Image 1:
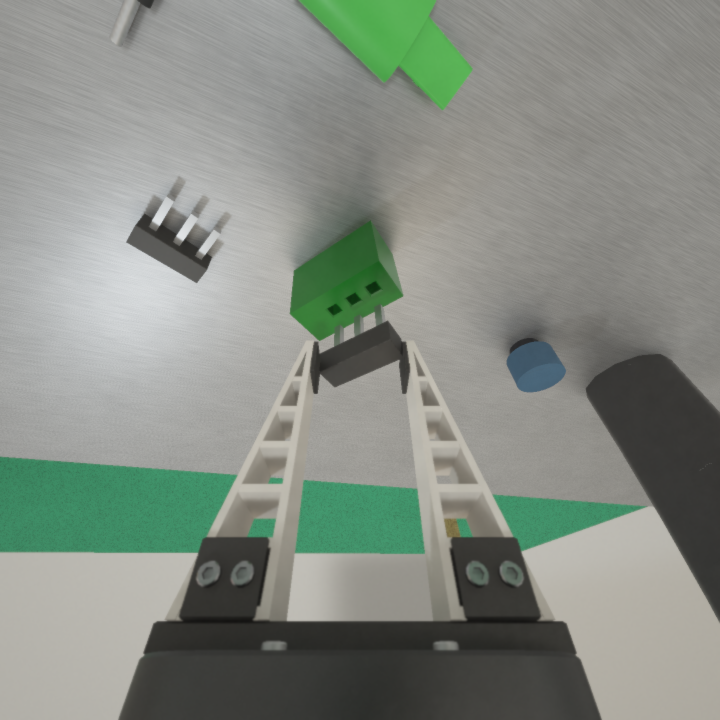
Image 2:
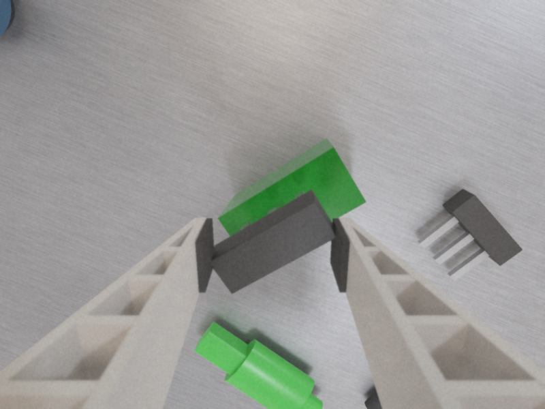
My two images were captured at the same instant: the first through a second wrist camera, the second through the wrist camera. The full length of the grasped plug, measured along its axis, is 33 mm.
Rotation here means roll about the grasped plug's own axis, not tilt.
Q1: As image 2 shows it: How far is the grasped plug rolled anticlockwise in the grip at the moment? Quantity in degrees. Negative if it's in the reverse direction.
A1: 32
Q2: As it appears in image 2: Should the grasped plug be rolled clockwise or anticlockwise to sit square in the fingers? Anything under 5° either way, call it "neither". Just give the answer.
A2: Clockwise
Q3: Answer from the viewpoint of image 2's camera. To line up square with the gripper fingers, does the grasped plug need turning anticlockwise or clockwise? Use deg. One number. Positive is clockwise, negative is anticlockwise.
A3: 32
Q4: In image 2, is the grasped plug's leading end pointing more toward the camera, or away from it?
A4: Away
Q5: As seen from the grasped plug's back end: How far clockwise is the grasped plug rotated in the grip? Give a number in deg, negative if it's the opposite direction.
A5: -32
